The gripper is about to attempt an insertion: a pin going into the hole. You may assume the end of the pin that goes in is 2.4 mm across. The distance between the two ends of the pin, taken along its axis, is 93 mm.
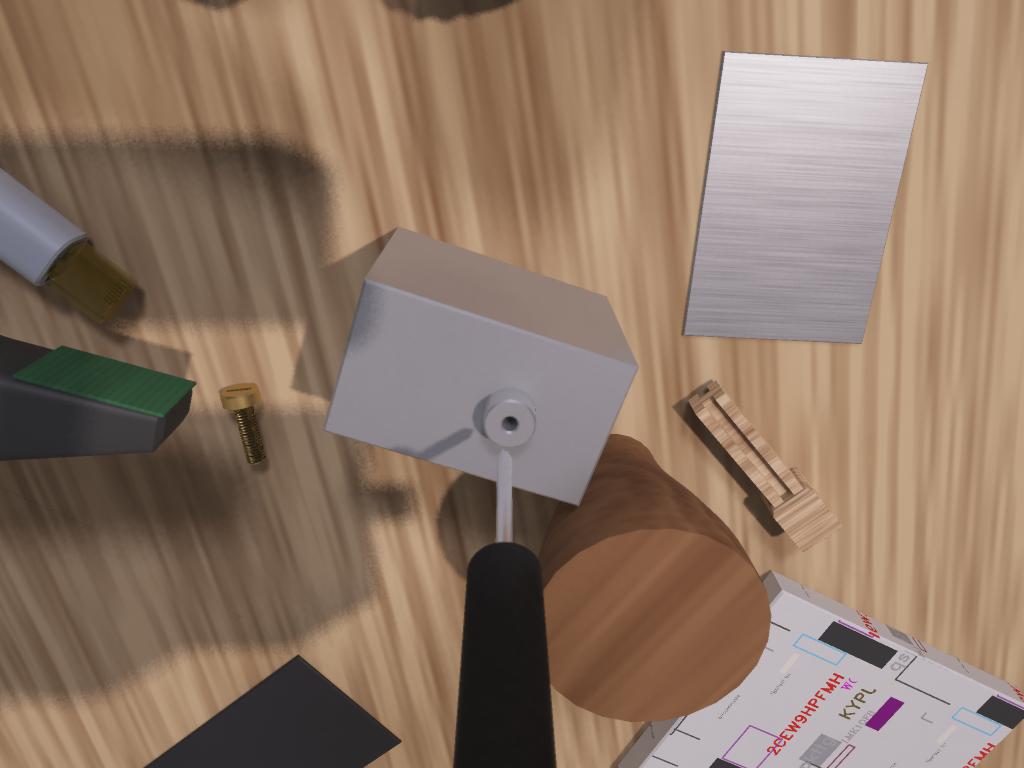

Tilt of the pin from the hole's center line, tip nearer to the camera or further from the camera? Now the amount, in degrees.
0°

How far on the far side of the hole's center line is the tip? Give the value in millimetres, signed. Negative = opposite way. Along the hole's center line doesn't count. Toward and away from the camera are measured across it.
0.1

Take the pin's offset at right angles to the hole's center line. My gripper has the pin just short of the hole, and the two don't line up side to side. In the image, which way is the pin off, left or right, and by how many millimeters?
Left, 1.1 mm

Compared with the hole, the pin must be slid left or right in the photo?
Right

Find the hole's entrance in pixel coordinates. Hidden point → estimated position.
[509, 424]

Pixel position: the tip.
[504, 449]

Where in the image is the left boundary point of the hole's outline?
[501, 424]

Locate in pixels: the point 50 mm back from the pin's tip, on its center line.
[504, 648]

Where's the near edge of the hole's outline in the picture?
[509, 417]

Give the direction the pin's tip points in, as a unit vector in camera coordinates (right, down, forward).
[-0.01, -0.38, 0.93]

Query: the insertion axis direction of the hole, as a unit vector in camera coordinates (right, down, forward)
[-0.01, -0.38, 0.93]

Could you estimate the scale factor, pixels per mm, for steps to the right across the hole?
5.4

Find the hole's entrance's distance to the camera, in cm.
14.4 cm

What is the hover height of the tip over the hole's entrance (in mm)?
9.7 mm

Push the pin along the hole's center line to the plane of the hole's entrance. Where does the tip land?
[504, 425]

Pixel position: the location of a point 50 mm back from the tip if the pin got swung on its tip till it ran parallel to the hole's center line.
[504, 648]

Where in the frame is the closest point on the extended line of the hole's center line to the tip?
[510, 448]
